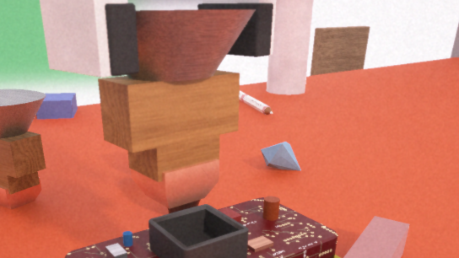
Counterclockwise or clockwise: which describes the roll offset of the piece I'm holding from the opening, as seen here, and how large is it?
Counterclockwise, 4.1°.
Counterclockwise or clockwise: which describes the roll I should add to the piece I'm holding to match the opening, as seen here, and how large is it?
Clockwise, 4.1°.
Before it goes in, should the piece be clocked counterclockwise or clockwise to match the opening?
clockwise
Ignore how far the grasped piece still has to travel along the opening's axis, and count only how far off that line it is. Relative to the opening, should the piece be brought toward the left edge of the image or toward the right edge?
It should be brought toward the right edge.
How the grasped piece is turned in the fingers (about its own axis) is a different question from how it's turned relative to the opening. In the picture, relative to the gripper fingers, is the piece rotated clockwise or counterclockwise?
It's rotated clockwise.
